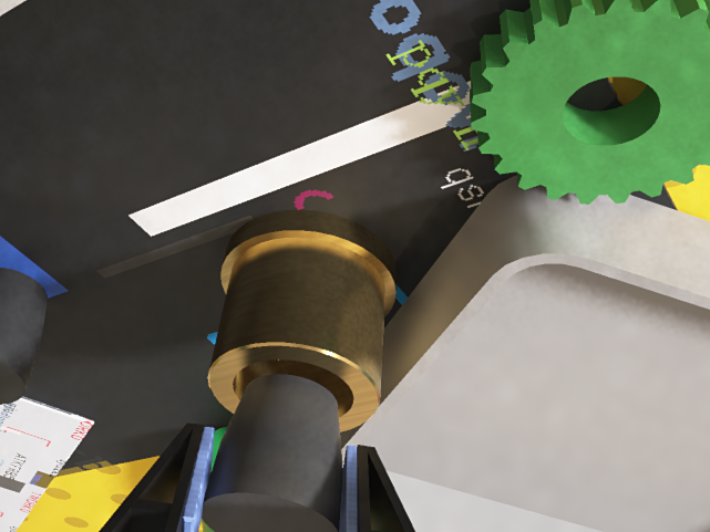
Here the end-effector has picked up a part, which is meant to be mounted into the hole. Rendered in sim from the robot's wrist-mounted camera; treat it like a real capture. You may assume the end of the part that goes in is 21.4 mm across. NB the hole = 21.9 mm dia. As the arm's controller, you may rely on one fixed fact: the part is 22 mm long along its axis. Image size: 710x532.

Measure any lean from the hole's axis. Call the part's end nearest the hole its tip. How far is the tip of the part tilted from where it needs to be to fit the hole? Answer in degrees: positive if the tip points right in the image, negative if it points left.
+2°

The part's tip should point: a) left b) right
a

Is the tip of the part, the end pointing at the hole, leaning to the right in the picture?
Yes

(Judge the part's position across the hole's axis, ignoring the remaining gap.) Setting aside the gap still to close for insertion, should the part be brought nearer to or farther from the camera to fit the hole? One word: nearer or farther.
nearer
